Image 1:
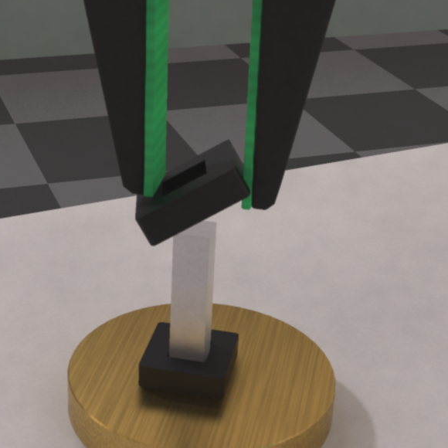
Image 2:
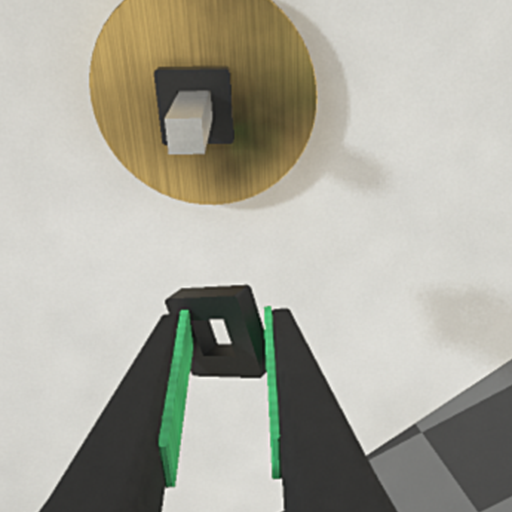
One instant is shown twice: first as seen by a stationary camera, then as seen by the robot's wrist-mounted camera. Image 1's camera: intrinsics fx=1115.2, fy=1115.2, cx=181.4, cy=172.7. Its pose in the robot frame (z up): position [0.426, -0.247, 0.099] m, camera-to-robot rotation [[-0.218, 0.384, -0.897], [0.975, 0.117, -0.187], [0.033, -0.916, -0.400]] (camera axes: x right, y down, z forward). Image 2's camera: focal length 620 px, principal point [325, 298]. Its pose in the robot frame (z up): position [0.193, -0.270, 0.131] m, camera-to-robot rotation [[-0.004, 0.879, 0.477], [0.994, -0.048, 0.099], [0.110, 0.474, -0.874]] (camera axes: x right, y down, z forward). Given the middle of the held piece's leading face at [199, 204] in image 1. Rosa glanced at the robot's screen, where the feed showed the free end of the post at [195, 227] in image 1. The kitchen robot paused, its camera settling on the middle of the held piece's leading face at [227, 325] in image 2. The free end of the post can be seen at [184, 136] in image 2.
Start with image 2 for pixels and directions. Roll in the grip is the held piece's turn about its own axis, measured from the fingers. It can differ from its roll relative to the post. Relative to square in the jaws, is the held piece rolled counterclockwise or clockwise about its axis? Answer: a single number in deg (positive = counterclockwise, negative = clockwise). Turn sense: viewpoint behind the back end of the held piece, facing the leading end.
16
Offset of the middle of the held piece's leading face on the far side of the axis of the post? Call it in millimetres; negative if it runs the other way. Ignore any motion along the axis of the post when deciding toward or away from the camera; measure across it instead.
31.6
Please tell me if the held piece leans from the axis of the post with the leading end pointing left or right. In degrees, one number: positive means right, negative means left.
30
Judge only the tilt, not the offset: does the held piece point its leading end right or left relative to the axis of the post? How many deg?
30° right
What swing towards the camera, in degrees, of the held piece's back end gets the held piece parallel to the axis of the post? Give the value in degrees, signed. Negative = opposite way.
8
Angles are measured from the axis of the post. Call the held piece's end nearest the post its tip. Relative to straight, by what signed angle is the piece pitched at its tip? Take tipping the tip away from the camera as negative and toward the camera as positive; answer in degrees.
+8°
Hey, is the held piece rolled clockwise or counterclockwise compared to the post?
counterclockwise
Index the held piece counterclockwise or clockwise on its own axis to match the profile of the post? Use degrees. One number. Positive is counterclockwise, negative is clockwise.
-15
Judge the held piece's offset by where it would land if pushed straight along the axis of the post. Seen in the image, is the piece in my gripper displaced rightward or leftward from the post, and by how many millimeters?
Rightward, 14.5 mm
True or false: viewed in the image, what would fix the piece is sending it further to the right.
False
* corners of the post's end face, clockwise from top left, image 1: [181, 217], [216, 222], [209, 237], [173, 233]
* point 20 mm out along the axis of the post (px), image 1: [199, 136]
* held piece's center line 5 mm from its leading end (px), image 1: [185, 179]
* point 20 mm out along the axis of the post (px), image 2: [175, 163]
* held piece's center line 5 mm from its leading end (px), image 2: [213, 337]
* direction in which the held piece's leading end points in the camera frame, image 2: [0.42, -0.44, 0.79]
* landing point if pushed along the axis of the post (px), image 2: [230, 279]
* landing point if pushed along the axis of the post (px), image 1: [194, 315]
